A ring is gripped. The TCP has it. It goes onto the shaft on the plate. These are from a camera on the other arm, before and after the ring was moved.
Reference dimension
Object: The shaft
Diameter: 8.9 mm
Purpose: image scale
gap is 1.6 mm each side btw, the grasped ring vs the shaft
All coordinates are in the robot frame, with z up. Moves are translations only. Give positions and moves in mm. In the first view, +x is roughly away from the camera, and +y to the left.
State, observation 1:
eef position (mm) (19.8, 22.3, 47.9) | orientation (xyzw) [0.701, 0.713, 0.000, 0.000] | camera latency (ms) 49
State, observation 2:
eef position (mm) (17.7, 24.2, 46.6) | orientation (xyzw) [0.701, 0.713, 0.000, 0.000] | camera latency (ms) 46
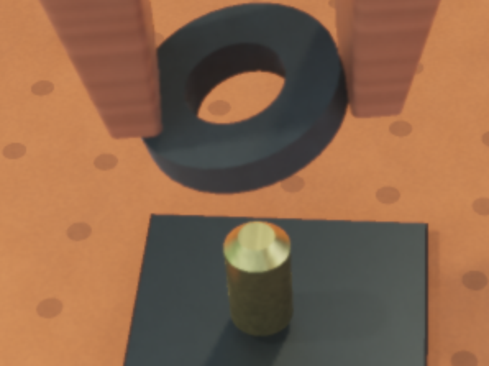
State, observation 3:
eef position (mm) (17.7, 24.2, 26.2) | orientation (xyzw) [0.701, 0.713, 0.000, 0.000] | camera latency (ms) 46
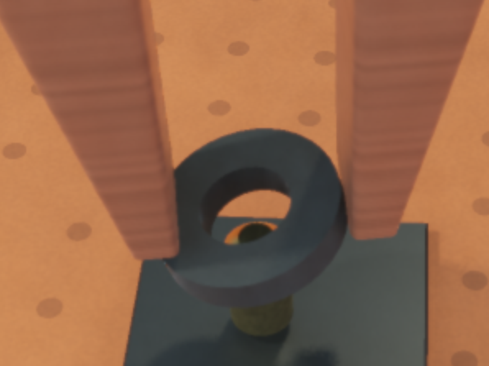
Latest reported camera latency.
46 ms
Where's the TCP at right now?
(17.7, 24.2, 26.2)
